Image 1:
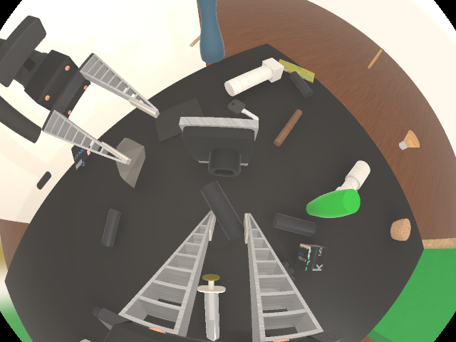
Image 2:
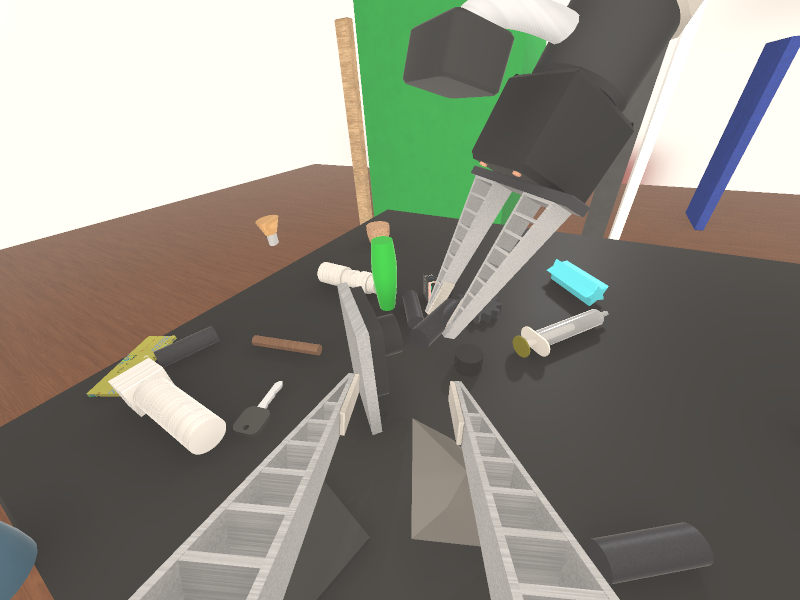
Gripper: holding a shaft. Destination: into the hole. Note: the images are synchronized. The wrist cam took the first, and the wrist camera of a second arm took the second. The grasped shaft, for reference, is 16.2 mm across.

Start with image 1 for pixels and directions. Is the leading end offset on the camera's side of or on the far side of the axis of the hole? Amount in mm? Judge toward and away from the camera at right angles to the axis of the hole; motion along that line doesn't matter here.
Far side, 2 mm
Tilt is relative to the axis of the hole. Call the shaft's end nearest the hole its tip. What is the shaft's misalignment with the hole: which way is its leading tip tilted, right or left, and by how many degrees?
Left, 34 degrees
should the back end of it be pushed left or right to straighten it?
left
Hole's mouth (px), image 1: [223, 172]
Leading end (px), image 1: [208, 185]
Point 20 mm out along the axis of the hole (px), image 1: [222, 196]
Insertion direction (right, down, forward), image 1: [0.07, -0.96, 0.27]
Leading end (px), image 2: [418, 339]
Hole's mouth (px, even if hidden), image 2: [396, 332]
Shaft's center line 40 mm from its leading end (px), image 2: [447, 312]
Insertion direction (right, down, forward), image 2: [-0.94, 0.22, -0.25]
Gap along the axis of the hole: 12 mm
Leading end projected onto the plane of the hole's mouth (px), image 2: [402, 344]
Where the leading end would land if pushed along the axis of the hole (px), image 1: [210, 172]
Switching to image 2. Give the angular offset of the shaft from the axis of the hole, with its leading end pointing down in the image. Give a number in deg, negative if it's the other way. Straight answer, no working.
+20
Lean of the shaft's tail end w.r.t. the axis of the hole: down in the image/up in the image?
Up
